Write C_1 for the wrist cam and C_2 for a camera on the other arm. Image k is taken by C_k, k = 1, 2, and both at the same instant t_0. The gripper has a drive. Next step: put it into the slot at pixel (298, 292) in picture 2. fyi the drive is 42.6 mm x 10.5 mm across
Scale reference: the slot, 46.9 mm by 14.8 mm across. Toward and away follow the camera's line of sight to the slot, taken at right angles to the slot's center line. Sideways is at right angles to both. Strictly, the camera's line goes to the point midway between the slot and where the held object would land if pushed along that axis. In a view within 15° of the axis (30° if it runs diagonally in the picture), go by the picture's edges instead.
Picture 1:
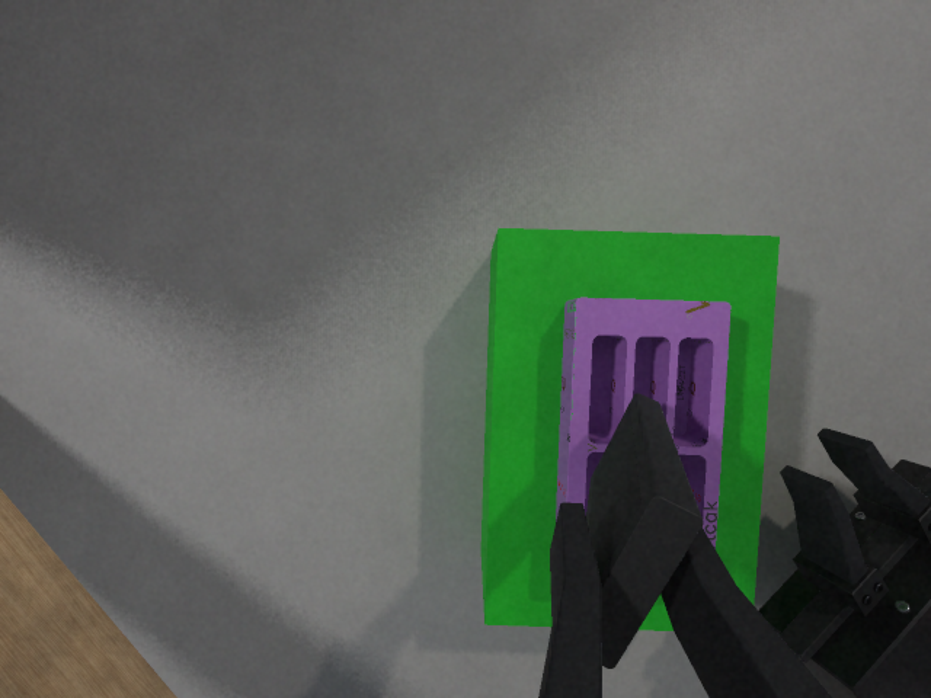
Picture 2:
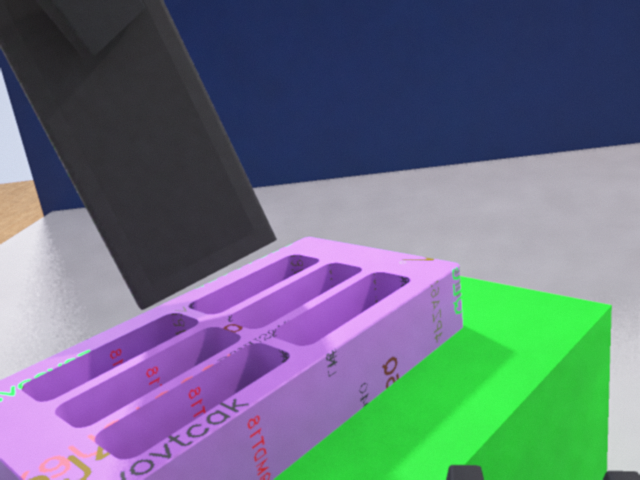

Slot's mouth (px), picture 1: (650, 391)
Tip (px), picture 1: (624, 443)
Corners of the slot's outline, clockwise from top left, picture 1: (636, 336), (670, 337), (664, 446), (630, 444)
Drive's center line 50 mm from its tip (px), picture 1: (627, 501)
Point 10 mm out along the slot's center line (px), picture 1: (660, 395)
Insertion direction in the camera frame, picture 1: [0.01, -0.06, 1.00]
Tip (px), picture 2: (209, 272)
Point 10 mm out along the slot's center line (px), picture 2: (293, 261)
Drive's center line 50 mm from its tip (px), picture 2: (126, 109)
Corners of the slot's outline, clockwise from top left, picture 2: (221, 319), (331, 261), (367, 268), (256, 331)
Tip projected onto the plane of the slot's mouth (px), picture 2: (216, 309)
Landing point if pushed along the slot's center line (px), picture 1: (614, 436)
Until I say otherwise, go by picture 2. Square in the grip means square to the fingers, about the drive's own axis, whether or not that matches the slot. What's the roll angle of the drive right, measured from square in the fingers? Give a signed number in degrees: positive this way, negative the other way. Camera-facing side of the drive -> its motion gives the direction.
-19.8
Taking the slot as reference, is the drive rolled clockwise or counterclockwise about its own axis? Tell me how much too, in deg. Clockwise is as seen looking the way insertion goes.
Clockwise, 21.0 deg
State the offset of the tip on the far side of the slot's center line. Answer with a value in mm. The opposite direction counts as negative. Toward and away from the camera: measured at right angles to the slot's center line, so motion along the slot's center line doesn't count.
-0.9
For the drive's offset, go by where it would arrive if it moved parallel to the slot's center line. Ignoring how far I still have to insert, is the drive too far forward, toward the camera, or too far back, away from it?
It's too far forward.
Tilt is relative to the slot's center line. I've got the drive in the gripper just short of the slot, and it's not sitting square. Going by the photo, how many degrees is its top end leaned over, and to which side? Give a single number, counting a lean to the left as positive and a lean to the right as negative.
15.5°
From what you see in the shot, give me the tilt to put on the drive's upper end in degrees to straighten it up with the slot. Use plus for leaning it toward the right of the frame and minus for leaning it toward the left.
15.5°
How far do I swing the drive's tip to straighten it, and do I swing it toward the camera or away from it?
10.8°, away from the camera
